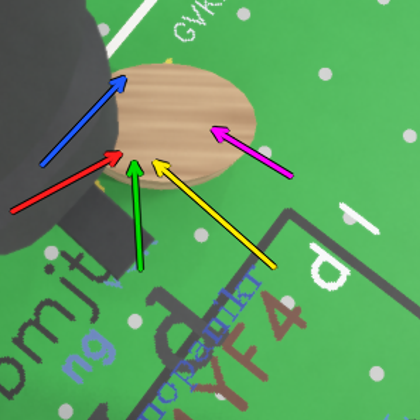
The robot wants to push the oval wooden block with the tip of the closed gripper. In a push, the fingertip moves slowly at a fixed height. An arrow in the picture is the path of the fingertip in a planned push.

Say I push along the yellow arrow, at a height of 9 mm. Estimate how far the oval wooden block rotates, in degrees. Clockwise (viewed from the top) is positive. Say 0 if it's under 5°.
9
